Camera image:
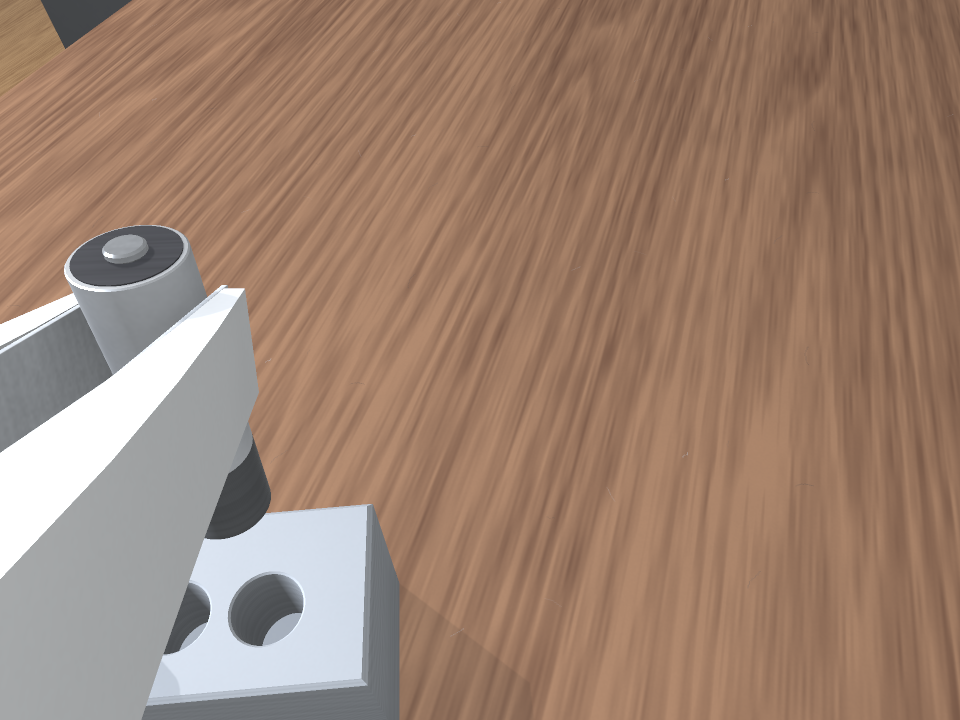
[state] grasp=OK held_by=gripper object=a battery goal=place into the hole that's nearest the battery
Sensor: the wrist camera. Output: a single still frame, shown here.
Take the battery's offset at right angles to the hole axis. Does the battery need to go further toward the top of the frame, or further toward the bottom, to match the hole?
Further toward the bottom

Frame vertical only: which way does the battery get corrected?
Toward the bottom

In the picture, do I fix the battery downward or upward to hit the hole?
Fix it downward in the picture.

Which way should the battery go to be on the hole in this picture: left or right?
left

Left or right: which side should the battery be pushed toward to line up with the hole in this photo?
left

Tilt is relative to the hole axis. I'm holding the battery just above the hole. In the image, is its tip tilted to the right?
No

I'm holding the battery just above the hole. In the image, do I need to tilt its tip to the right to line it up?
Yes

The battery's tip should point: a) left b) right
b

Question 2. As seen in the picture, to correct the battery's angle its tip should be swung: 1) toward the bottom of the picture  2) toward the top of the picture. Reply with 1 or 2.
2

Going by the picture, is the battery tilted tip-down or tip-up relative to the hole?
tip-down

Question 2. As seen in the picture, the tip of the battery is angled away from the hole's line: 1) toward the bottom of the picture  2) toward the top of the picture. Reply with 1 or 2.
1
